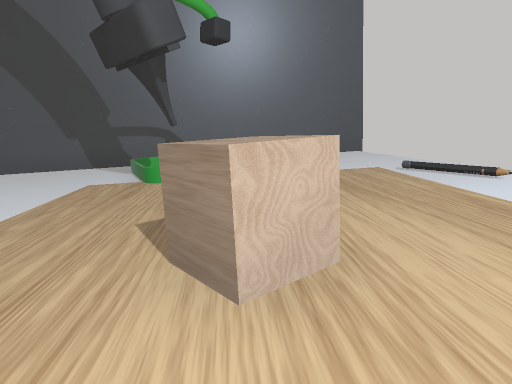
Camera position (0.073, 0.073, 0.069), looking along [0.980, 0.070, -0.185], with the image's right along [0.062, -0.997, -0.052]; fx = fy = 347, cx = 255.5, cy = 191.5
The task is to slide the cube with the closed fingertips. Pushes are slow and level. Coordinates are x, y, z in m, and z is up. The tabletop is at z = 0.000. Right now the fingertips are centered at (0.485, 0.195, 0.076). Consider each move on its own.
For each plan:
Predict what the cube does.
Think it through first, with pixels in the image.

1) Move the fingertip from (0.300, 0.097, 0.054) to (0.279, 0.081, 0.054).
Center of mass: (249, 202)
Path: (240, 150) to (264, 152)
Looking along the push, its line passes 0.027 m left of the center of mass.
Pushing on the left turns it clockwise.
Answer: It slides, and turns clockwise by about 15° (seen from above).

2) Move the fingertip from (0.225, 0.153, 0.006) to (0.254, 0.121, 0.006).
Center of mass: (249, 202)
Path: (115, 268) to (195, 245)
Looking along the push, its line passes 0.030 m left of the center of mass.
Pushing on the left turns it clockwise.
Answer: It slides, and turns clockwise by about 15° (seen from above).

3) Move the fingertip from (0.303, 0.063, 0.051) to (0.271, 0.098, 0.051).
Center of mass: (249, 202)
Path: (293, 152) to (234, 159)
Looking along the push, its line passes 0.027 m right of the center of mass.
Pushing on the right turns it counterclockwise.
Answer: It slides, and turns counterclockwise by about 25° (seen from above).

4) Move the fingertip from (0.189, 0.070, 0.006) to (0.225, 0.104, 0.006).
Center of mass: (249, 202)
Path: (290, 303) to (217, 265)
Looking along the push, its line passes 0.023 m left of the center of mass.
Pushing on the left turns it clockwise.
Answer: It slides, and turns clockwise by about 35° (seen from above).

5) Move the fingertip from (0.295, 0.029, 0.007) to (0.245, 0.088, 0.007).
Center of mass: (249, 202)
Path: (348, 218) to (253, 247)
Looking along the push, its line passes 0.001 m right of the center of mass.
That leaves almost no lever to turn it.
Answer: It slides along with almost no turn.

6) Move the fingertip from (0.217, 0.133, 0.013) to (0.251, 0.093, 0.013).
Center of mass: (249, 202)
Path: (149, 258) to (244, 233)
Looking along the push, its line passes 0.009 m left of the center of mass.
Pushing on the left turns it clockwise.
Answer: It slides, and turns clockwise by about 15° (seen from above).
